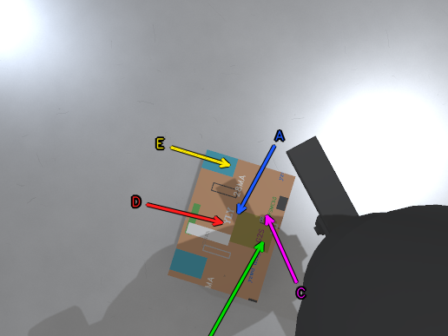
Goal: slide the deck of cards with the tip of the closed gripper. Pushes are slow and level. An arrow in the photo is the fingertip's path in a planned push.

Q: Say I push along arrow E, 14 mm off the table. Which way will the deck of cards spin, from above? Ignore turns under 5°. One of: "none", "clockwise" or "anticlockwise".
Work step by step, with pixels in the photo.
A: The push goes from [171, 147] to [228, 164].
In the photo, it goes mostly right.
The center of mass is at [233, 223].
The push's line passes above the center of mass.
Pushing right, above the center of mass, turns it clockwise.
Answer: clockwise
